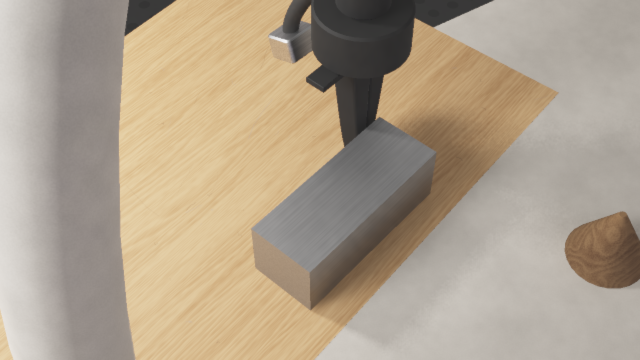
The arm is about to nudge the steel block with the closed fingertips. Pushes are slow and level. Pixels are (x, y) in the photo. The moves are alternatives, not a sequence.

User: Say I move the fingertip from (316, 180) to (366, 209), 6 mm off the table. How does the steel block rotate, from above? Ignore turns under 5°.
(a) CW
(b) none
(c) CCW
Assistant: a

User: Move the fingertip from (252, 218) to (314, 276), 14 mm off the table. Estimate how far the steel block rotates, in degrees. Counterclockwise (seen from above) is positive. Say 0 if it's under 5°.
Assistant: 33

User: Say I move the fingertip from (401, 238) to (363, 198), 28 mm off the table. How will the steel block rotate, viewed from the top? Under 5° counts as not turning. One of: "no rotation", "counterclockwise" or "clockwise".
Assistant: counterclockwise

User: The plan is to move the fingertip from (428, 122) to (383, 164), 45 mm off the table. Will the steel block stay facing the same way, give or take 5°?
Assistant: Yes.

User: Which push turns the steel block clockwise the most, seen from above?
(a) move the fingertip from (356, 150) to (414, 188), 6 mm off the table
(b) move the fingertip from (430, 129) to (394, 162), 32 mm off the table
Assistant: (a)

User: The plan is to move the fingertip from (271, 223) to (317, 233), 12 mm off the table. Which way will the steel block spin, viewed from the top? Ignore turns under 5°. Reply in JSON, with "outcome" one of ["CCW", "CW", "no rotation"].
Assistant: {"outcome": "CCW"}

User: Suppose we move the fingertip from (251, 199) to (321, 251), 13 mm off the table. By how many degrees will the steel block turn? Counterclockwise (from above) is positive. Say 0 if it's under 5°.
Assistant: 27
